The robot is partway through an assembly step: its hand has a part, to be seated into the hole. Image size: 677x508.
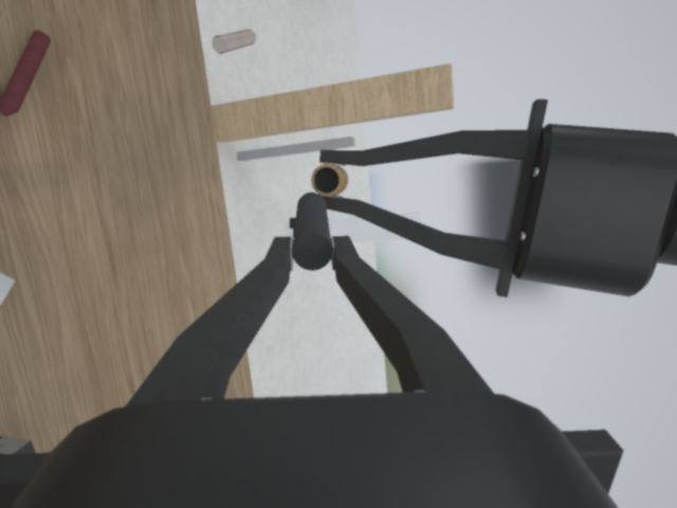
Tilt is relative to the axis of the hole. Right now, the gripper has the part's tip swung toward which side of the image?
Left
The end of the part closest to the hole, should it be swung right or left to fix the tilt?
It should be swung right.
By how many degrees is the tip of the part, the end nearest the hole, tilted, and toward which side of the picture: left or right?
14° to the left
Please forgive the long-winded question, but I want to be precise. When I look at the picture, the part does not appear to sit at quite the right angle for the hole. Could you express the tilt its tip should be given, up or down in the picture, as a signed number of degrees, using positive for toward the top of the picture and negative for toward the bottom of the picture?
-11°
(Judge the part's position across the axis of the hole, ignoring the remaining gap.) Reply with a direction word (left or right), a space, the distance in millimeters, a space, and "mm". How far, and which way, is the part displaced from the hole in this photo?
left 8.5 mm
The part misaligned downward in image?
Yes
